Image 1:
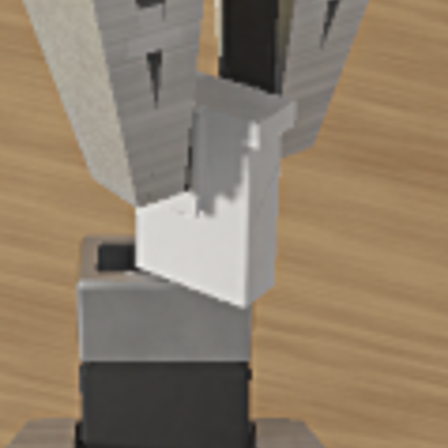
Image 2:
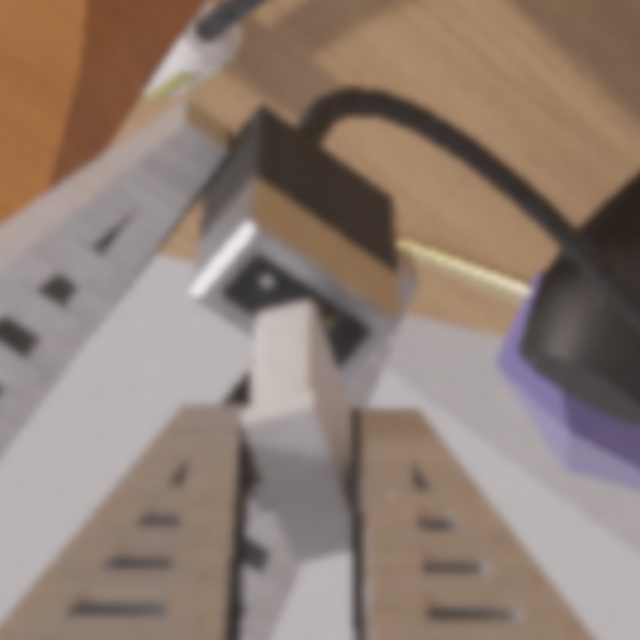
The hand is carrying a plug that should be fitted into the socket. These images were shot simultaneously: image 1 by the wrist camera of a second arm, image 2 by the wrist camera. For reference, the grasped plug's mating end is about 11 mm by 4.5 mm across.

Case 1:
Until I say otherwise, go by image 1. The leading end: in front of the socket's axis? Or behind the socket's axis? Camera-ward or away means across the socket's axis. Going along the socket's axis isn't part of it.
in front

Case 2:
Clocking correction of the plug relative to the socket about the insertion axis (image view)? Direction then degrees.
CCW 35.7 deg

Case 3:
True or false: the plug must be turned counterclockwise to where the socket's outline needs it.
True

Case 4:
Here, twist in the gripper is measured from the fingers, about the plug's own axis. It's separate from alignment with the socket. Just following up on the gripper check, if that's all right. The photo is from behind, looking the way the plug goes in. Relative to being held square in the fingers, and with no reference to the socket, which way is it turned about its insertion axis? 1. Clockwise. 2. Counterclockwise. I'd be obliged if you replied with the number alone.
2

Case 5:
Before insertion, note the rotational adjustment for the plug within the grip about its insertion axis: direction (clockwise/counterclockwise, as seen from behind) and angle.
Clockwise, 17.7°
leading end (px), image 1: (205, 277)
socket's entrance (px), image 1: (165, 258)
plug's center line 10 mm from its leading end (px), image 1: (206, 168)
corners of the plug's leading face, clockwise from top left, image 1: (135, 268), (167, 245), (276, 286), (245, 311)
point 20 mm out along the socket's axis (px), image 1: (165, 33)
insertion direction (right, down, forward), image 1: [0.00, 0.82, 0.57]
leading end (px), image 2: (305, 365)
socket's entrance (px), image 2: (297, 312)
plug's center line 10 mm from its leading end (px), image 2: (304, 436)
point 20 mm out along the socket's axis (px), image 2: (294, 458)
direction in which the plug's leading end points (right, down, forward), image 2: [-0.02, -0.49, 0.87]
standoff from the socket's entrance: 0 mm
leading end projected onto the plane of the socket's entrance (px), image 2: (305, 364)
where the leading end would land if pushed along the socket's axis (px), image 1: (205, 279)
